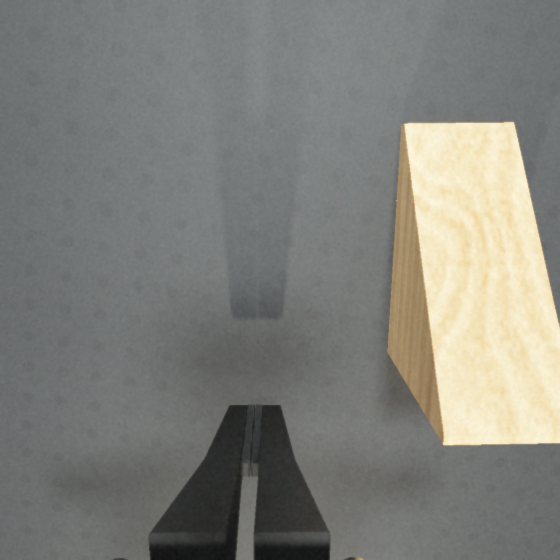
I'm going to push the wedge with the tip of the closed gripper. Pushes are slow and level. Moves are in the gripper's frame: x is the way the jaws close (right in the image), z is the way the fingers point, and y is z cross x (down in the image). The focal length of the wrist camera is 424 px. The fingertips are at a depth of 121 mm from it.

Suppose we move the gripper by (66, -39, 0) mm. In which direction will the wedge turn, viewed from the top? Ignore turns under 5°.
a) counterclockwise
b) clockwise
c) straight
a
